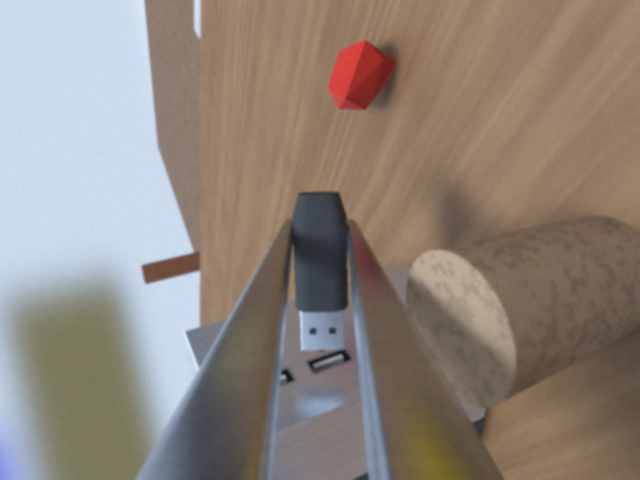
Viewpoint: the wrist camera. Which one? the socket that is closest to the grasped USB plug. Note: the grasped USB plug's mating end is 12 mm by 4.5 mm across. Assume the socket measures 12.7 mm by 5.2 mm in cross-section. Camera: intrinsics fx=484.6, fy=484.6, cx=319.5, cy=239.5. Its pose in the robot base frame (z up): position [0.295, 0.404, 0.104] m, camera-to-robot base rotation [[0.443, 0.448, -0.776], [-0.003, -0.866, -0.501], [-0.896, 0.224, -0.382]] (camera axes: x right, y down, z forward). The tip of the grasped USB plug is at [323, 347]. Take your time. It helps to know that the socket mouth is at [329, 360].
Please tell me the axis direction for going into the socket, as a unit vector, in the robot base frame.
[0.00, -1.00, 0.00]
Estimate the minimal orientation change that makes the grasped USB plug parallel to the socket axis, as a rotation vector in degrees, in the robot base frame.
[7, 0, -17]
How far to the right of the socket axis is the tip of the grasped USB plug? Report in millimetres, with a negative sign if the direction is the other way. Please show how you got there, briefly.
Tip at [323, 347], socket at [329, 360]
Gap along the axis ≈ 9.4 mm
Pushed straight in, it lands at [323, 371]
Its miss has a component of 6.5 px to the left
Scale that way ≈ 3.39 px/mm
Offset = 6.5 / 3.39 = 1.9 mm
=> -1.9
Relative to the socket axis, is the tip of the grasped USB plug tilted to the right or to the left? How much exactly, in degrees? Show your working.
Tip at [323, 347]
30 mm back along its center line: [320, 242]
If it were straight, that would be at [323, 256]
The difference has a component of 3.5 px to the left
At about 3.85 px/mm, that's 3.5 / 3.85 = 0.9 mm
Its rear end leans asin(0.9 / 30) = 2° that way, so its tip points to the right
=> 2° right
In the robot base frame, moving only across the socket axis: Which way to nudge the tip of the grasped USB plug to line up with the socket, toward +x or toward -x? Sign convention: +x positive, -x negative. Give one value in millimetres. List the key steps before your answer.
Move to the right ≈ 1.9 mm, along [0.46, 0.00, -0.89]
Move away from the viewer ≈ 4.4 mm, along [-0.89, 0.00, -0.46]
x: 1.9 × 0.46 + 4.4 × -0.89 = -3.0 mm
=> -3.0
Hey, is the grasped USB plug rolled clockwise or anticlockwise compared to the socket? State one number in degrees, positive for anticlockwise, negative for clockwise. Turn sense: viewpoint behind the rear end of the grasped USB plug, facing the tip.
-26
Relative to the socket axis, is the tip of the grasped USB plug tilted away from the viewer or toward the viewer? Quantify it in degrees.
19° toward
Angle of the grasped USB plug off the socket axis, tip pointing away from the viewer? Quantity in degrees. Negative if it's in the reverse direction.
-19
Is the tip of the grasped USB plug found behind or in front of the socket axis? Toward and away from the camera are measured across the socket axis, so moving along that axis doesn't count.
In front
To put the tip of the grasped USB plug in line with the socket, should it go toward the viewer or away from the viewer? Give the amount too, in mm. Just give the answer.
4.4 mm away
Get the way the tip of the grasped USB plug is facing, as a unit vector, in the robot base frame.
[0.30, -0.95, 0.12]
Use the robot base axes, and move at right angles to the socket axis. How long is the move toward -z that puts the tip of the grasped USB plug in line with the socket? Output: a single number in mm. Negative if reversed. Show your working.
Move to the right ≈ 1.9 mm, along [0.46, 0.00, -0.89]
Move away from the viewer ≈ 4.4 mm, along [-0.89, 0.00, -0.46]
z: 1.9 × -0.89 + 4.4 × -0.46 = -3.7 mm
=> 3.7
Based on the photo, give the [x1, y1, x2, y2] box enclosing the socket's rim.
[306, 348, 352, 373]
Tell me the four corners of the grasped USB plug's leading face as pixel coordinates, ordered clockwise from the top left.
[302, 344], [344, 343], [344, 349], [301, 350]
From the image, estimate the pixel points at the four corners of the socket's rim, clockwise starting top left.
[306, 361], [344, 348], [352, 359], [314, 373]
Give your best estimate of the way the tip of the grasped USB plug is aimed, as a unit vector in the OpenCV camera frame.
[0.03, 0.98, 0.20]
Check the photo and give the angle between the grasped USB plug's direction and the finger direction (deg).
109
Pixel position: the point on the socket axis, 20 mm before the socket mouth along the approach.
[330, 307]
